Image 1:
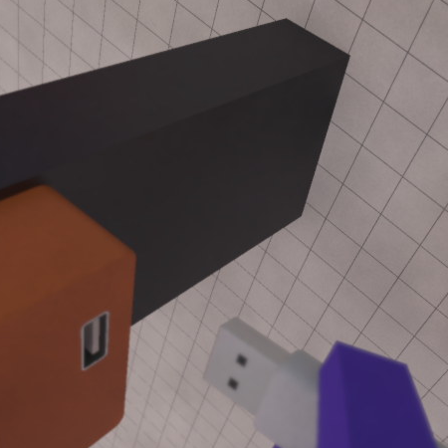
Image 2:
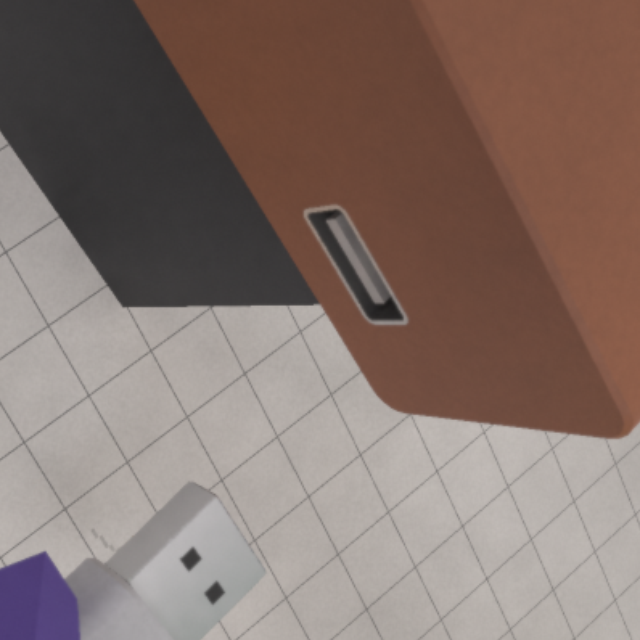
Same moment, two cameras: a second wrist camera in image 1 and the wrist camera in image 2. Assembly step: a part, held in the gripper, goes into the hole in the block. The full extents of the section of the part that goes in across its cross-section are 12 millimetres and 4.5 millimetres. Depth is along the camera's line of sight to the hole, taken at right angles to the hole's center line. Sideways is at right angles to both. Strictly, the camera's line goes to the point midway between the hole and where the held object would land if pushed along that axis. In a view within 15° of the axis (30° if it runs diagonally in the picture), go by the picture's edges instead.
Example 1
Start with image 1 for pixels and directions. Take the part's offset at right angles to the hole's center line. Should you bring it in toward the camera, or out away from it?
Out away from it
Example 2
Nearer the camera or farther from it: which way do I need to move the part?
Farther from it.
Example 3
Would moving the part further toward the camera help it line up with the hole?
No
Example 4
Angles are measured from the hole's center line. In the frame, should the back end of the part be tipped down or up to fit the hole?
down
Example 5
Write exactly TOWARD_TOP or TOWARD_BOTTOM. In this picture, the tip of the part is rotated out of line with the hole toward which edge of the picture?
TOWARD_BOTTOM
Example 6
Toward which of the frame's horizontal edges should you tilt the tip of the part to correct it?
Toward the top edge
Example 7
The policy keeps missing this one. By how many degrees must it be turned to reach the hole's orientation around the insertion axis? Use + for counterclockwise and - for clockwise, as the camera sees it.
12°
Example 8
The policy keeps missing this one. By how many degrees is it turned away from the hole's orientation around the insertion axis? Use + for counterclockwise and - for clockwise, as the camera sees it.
-12°
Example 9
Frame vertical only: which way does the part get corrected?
Toward the bottom
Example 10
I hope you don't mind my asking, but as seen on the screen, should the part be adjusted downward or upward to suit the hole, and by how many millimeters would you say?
Downward, 12.6 mm
